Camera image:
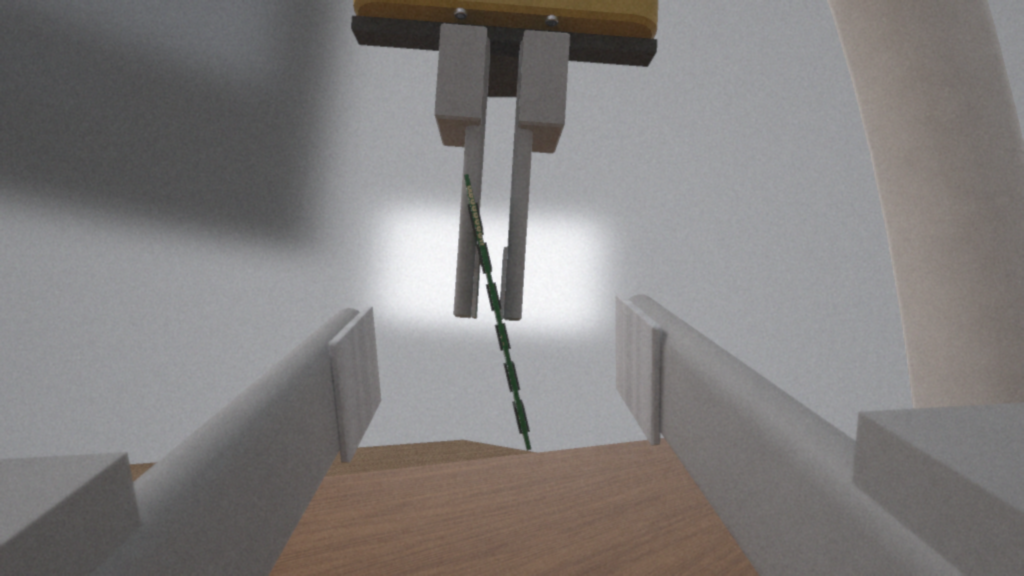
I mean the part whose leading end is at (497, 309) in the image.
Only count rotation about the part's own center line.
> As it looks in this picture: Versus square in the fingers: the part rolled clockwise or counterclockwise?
counterclockwise
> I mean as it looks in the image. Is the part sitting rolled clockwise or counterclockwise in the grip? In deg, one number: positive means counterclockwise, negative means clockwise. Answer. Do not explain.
+16.5
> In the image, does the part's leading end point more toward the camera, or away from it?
toward
